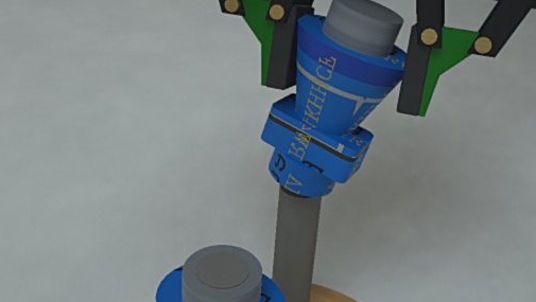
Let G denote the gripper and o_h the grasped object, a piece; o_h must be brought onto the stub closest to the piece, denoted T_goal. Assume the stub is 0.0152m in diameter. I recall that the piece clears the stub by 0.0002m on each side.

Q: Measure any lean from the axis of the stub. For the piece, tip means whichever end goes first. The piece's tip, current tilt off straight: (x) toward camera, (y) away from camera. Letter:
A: x
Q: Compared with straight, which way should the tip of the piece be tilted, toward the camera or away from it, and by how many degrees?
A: Away from the camera, 2°
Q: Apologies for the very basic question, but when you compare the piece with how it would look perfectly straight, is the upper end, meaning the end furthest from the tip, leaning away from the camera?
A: Yes
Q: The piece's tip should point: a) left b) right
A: b
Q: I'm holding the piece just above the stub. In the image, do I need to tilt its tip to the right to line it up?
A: Yes
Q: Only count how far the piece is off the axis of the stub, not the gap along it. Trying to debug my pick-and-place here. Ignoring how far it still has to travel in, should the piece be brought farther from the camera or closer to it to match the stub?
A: Farther
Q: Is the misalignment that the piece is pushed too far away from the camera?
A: No
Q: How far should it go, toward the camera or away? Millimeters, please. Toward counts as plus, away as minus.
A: -2.1 mm
